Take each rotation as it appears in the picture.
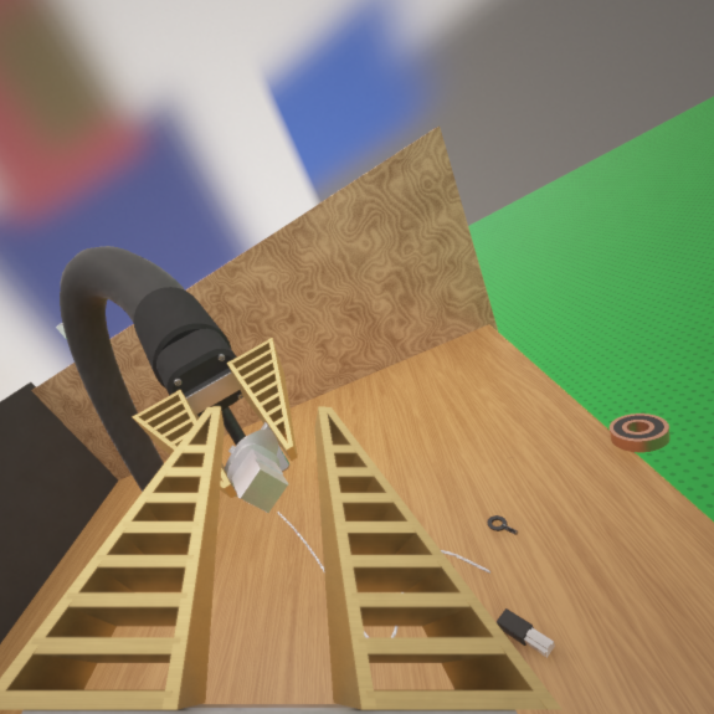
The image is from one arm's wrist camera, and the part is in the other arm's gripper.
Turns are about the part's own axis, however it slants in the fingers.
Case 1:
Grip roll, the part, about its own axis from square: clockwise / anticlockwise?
anticlockwise
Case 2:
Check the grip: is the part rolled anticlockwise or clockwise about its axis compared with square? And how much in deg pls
anticlockwise, 27°
